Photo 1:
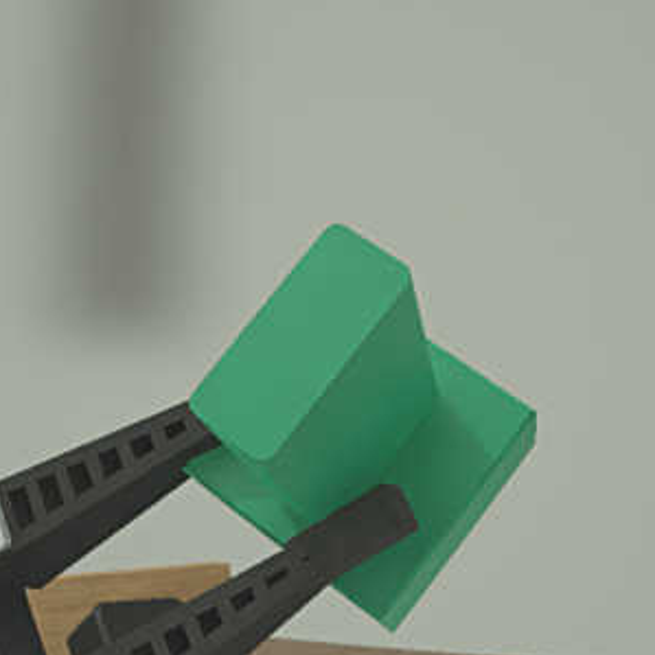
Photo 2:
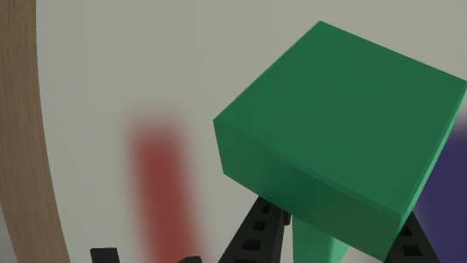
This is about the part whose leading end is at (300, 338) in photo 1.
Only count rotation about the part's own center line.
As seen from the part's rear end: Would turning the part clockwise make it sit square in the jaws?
no
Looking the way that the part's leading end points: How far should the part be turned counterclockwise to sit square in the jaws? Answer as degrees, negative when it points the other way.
+27.9
